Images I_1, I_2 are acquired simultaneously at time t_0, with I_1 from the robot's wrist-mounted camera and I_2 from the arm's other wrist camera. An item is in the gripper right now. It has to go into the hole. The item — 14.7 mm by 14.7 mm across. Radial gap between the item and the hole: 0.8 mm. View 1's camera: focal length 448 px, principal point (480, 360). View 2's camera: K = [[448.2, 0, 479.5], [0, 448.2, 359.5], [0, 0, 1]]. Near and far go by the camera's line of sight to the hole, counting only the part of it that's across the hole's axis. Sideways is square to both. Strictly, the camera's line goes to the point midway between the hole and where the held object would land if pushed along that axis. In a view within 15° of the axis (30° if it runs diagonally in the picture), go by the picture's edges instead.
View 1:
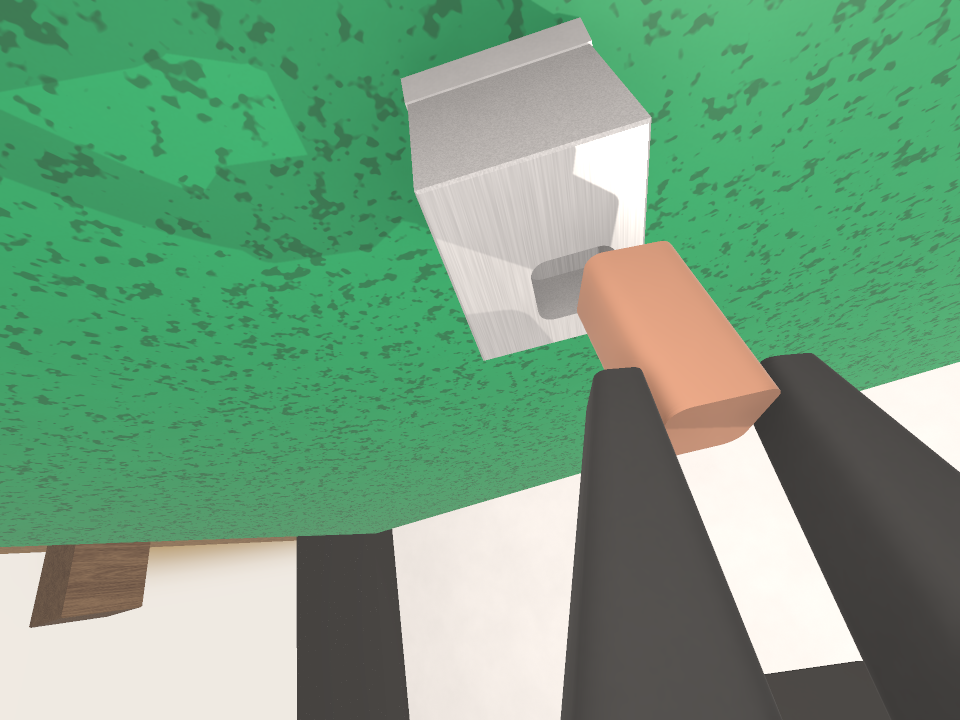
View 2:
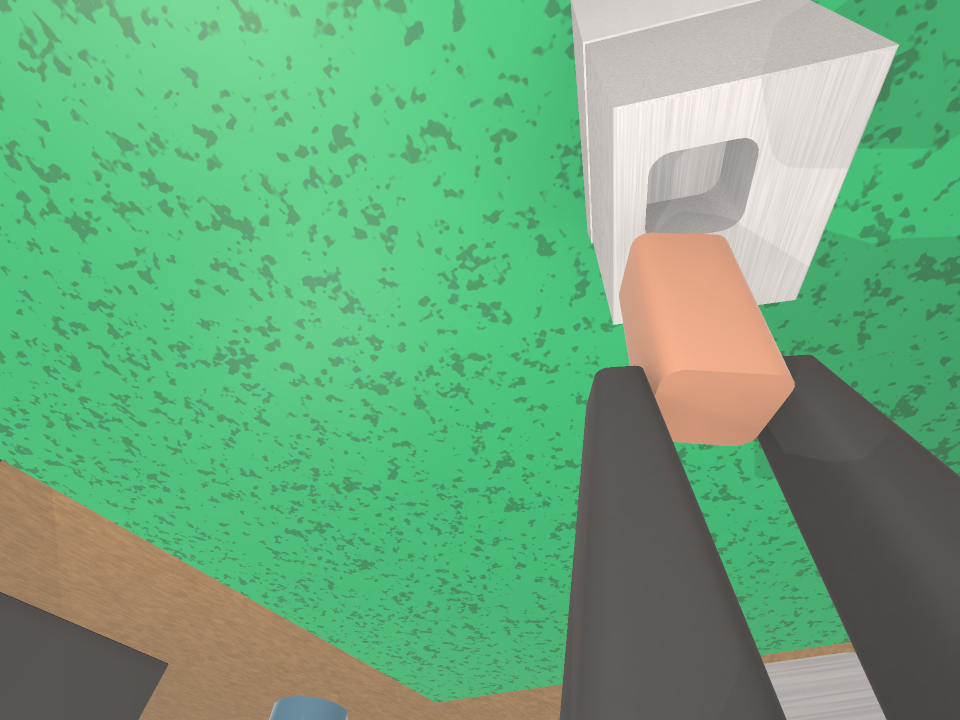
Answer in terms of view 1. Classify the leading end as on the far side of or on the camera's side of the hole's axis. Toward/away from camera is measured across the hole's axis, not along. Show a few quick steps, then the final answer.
View 1: leading end at (622, 281), hole at (575, 285)
View 2: leading end at (669, 272), hole at (697, 194)
Let g be the gap along the axis, d the offset away from view 1's camera, and s the offset to the right in view 1
s ≈ 7.7 mm
In view 1 it looks 2.4 mm out along the axis: 0.72 g + 0.69 d - 0.04 s = 2.4
In view 2 it looks 8.5 mm out along the axis: 0.59 g - 0.77 d - 0.22 s = 8.5
Solving: g = 9.5 mm, d = -6.0 mm
Final answer: Camera's side
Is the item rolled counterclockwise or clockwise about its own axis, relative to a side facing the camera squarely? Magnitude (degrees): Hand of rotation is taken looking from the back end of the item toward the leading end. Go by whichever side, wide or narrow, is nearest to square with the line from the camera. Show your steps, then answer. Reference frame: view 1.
Across its leading end, its midline runs from (580, 289) to (663, 273)
Square to the camera, that would run from (583, 304) to (663, 257)
So it's rolled about 31° clockwise
Final answer: Clockwise, 31°
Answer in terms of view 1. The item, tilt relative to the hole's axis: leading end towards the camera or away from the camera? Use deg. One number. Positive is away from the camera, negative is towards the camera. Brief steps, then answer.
If it were straight, the item would be seen about 48° from end-on
It's seen about 52° from end-on
Its back end leans 52 - 48 = 4° away from the camera, so its leading end points towards the camera
Final answer: -4
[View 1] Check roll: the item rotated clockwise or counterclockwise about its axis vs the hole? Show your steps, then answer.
Across its leading end, its midline runs from (580, 289) to (663, 273)
Matched to the hole, that would run from (579, 295) to (664, 267)
So it's rolled about 11° clockwise
Final answer: Clockwise
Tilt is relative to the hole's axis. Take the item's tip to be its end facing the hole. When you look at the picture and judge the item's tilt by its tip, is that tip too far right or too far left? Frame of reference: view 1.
The tip is too far left.
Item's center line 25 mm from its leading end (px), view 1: (696, 406)
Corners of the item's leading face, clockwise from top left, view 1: (586, 255), (675, 238), (652, 303), (575, 319)
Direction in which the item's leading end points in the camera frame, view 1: [-0.22, -0.78, 0.59]
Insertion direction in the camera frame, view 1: [-0.13, -0.78, 0.62]
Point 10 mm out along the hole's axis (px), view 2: (717, 228)
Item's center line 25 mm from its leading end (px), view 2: (704, 390)
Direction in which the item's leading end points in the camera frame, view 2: [0.10, -0.74, 0.67]
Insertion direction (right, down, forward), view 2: [0.02, -0.76, 0.65]
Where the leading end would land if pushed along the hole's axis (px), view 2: (656, 239)
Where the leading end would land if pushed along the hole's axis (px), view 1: (604, 246)
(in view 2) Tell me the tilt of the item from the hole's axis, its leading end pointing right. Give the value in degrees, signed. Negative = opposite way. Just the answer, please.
3
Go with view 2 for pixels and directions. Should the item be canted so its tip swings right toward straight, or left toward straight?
Left
